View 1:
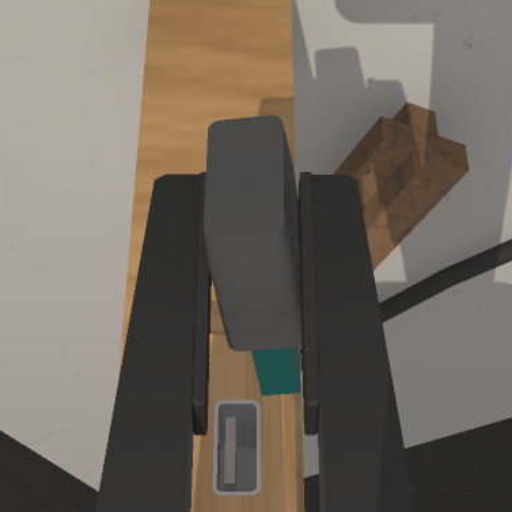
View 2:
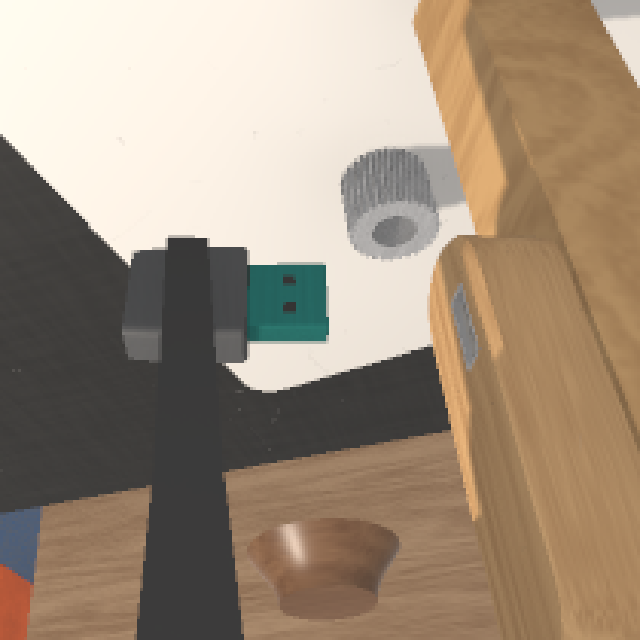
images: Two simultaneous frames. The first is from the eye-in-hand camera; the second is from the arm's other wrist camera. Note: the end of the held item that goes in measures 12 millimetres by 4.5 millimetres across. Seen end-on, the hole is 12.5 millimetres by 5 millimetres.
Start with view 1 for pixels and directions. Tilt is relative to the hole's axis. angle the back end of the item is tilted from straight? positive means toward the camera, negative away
-4°

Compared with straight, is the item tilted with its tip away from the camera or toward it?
It's tilted with its tip toward the camera.

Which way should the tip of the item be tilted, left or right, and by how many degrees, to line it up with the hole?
Left, 8 degrees

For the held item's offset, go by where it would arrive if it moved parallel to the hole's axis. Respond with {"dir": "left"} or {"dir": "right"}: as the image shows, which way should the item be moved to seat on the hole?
{"dir": "left"}
